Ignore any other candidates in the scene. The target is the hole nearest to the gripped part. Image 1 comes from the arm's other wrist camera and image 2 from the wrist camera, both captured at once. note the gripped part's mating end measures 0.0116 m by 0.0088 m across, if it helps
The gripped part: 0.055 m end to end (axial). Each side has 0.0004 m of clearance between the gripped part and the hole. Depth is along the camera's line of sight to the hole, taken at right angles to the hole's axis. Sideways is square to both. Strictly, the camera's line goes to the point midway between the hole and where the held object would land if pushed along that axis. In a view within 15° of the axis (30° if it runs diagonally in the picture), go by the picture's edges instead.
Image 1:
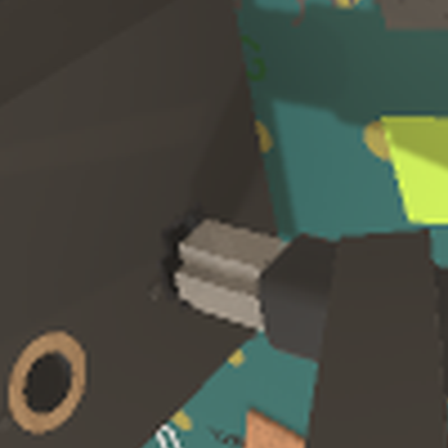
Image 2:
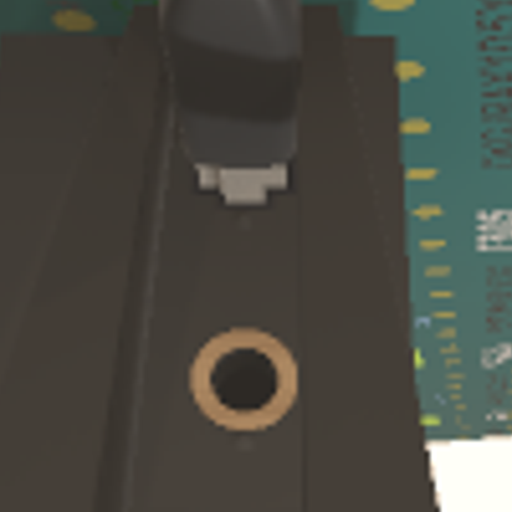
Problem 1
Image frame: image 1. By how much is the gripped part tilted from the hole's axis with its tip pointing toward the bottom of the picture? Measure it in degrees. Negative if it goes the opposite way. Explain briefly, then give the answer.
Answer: Tip at [199, 264]
30 mm back along its center line: [383, 317]
If it were straight, that would be at [383, 315]
The difference has a component of 1.9 px toward the bottom of the picture
At about 7.68 px/mm, that's 1.9 / 7.68 = 0.2 mm
Its back end leans asin(0.2 / 30) = 0° that way
Answer: 0
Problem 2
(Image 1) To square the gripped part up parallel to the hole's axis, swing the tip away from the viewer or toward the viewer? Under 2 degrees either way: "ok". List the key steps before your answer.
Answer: If it were straight, the gripped part would be seen about 54° from end-on
It's seen about 54° from end-on
Its back end leans 54 - 54 = 0°
Answer: ok
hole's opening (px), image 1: [191, 256]
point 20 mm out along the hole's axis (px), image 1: [306, 289]
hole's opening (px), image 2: [245, 164]
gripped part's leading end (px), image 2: [244, 164]
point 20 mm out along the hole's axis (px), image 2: [238, 105]
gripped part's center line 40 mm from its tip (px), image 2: [232, 29]
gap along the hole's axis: 2.4 mm
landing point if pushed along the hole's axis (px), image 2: [245, 171]
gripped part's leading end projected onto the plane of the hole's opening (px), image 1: [186, 260]
